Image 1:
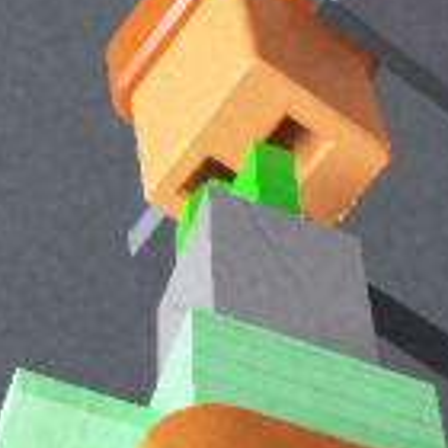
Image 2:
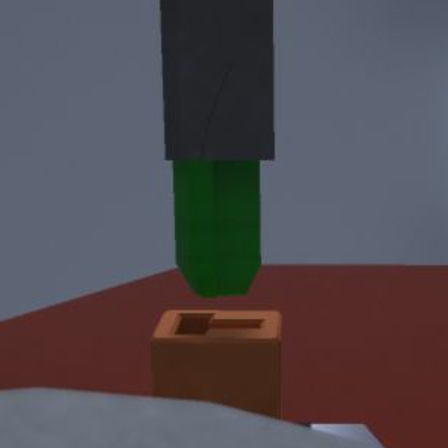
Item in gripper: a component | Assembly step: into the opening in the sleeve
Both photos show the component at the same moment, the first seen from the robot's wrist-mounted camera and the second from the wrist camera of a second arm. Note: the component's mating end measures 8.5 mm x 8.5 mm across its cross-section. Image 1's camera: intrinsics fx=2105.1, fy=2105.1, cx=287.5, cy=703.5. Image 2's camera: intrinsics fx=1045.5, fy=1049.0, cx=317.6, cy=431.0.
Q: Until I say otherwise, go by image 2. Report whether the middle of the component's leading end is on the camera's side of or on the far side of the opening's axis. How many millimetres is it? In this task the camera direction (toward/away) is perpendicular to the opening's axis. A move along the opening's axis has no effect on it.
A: far side, 2.2 mm

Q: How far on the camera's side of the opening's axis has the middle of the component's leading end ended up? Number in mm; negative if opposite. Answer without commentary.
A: -2.2

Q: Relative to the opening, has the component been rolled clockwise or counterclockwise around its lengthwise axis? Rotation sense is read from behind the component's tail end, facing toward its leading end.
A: counterclockwise

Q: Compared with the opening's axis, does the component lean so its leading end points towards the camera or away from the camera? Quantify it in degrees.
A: towards, 5°
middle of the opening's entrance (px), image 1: [269, 177]
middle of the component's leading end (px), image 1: [250, 178]
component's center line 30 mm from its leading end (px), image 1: [266, 395]
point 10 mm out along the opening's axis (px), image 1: [284, 246]
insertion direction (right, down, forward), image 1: [-0.12, -0.67, 0.74]
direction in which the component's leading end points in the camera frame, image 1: [-0.05, -0.64, 0.77]
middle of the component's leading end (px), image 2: [221, 294]
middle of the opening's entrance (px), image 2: [218, 323]
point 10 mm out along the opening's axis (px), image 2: [216, 232]
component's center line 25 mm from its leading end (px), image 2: [215, 56]
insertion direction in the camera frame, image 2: [-0.01, 0.94, 0.33]
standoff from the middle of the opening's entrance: 2.7 mm
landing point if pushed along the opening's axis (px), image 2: [221, 318]
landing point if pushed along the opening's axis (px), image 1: [246, 160]
